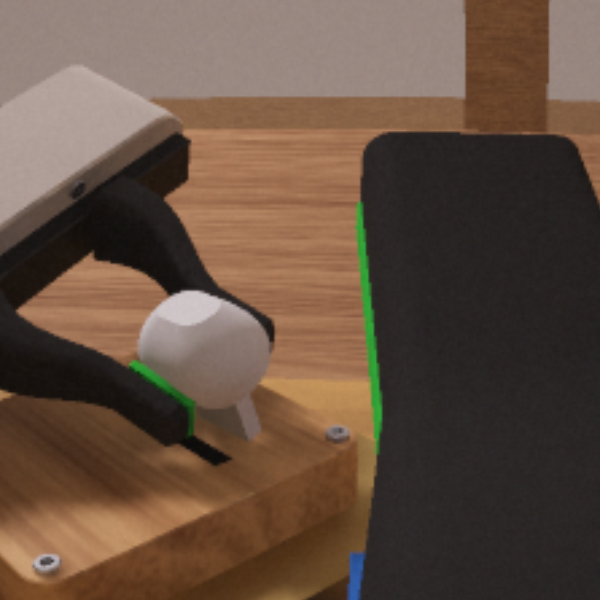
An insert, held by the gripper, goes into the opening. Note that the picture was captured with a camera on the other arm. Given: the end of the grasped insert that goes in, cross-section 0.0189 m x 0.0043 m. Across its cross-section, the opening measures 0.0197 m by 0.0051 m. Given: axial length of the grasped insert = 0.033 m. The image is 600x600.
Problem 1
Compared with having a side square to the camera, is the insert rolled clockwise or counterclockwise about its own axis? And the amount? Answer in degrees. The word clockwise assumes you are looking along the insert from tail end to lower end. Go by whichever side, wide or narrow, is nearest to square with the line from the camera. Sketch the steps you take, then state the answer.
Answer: Across its lower end, its midline runs from (223, 429) to (236, 419)
Square to the camera, that would run from (221, 427) to (238, 421)
So it's rolled about 29° counterclockwise
=> Counterclockwise, 29°
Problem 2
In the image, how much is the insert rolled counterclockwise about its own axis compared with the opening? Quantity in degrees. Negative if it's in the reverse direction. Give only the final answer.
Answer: 2
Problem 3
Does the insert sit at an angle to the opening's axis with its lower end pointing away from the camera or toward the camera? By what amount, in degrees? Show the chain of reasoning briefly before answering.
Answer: If it were straight, the insert would be seen about 62° from end-on
It's seen about 54° from end-on
Its tail end leans 62 - 54 = 8° toward the camera, so its lower end points away from the camera
=> Away, 8°
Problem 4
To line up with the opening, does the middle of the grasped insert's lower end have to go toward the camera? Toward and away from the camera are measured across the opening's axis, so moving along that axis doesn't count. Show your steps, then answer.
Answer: Lower end at (229, 424), opening at (198, 447)
Gap along the axis ≈ 3.7 mm
Pushed straight in, it lands at (231, 438)
Its miss has a component of 6.6 px away from the camera
Scale that way ≈ 2.05 px/mm
Offset = 6.6 / 2.05 = 3.2 mm
=> Yes
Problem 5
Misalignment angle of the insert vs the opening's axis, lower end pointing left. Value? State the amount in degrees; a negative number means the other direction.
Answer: -13
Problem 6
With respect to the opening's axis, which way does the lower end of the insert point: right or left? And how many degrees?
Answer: Right, 13°
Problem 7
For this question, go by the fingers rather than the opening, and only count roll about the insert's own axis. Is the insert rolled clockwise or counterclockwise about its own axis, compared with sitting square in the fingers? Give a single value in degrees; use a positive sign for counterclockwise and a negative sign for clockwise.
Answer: -9
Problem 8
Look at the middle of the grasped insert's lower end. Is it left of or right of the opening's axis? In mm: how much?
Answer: Right, 7.7 mm
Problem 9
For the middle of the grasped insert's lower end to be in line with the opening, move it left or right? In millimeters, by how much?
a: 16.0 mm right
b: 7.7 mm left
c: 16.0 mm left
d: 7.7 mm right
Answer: b
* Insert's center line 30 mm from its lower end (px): (192, 320)
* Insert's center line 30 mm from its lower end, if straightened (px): (221, 305)
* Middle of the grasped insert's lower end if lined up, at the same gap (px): (197, 433)
